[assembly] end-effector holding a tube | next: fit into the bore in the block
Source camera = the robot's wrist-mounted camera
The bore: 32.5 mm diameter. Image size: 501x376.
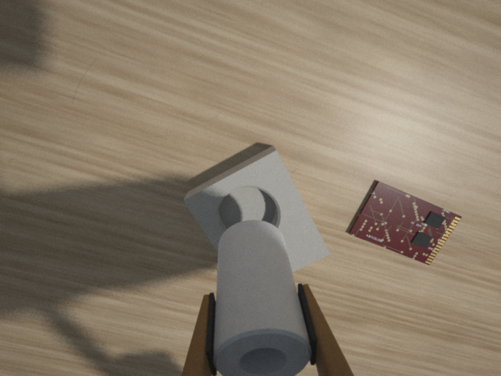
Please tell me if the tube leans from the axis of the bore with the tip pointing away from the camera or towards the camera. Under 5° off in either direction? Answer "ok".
Towards
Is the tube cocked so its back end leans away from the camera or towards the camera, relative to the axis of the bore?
Away
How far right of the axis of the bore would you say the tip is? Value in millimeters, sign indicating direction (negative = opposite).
0.7
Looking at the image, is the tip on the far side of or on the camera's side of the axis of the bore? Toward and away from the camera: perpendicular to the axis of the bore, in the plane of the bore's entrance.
Far side
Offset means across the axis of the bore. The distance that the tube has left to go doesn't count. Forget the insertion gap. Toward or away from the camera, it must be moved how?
Toward the camera
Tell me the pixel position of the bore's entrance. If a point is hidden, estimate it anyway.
(247, 217)
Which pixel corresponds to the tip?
(251, 246)
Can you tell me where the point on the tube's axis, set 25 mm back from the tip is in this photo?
(256, 290)
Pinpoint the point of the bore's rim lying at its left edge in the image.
(217, 219)
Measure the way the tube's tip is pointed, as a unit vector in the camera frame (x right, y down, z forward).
[-0.06, -0.51, 0.86]
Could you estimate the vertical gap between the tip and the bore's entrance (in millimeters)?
21.2
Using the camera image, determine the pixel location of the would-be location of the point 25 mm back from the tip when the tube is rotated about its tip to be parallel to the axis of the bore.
(254, 278)
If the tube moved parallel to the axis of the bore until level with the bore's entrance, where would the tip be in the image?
(250, 227)
